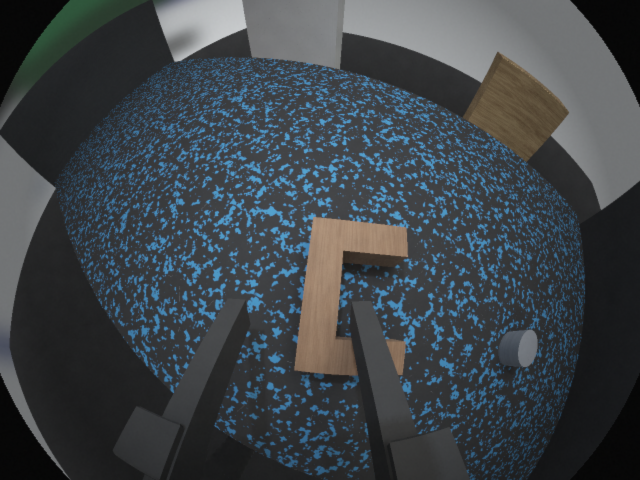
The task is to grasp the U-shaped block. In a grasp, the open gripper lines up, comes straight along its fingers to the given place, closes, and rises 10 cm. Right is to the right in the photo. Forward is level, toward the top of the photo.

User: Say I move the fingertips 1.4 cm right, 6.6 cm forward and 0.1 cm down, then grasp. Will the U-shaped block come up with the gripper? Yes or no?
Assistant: No
